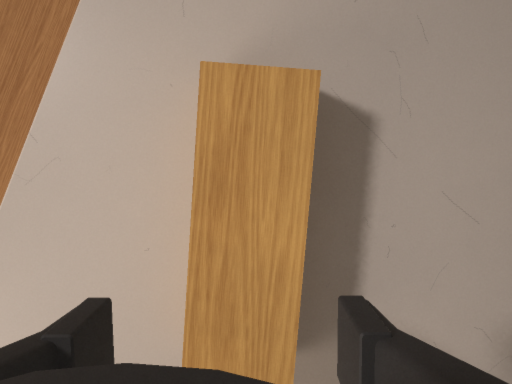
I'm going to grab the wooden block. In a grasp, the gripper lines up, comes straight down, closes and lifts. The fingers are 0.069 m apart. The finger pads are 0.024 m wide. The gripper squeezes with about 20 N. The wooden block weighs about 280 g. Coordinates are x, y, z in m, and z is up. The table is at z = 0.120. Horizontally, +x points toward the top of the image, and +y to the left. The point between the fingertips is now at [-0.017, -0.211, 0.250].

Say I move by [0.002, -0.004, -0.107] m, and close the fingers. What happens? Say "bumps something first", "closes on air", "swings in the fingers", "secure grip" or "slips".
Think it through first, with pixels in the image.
Open fingertips: [188, 249] and [306, 248]
Their height above the table: 0.024 m
Way in: clear.
The fingers overlap it by 0.019 m from their tips.
Width at the pads: 0.064 m
Once gripped, the pads press on it about 5° from head-on.
Weight: about 280 g
Center of mass: [248, 227], 0.012 m horizontally from the middle of where it's gripped
The pads can hold that.
Answer: secure grip

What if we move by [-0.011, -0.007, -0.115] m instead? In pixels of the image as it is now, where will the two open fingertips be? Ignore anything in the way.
[195, 267] and [308, 266]

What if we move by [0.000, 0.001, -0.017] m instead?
[130, 315] and [325, 314]
